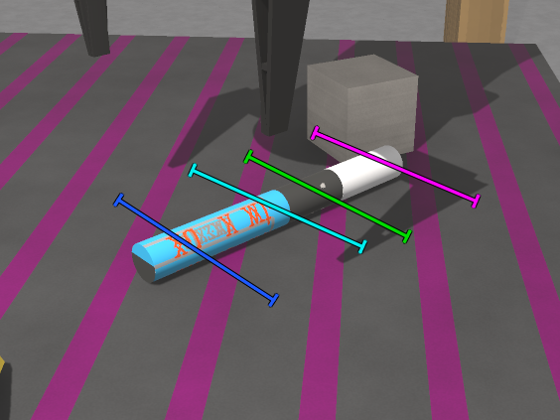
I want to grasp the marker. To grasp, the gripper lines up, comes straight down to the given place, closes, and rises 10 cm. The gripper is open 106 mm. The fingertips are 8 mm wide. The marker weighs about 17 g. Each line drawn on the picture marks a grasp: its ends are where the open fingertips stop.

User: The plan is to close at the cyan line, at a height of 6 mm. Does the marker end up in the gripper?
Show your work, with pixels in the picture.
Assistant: Open fingertips: (192, 170) and (362, 246)
Way in: clear.
The fingers overlap it by 10 mm from their tips.
Width at the pads: 16 mm
Once gripped, the pads press on it head-on.
Weight: about 17 g
Center of mass: (281, 206), 0 mm horizontally from the middle of where it's gripped
The pads can hold that.
Answer: Yes.
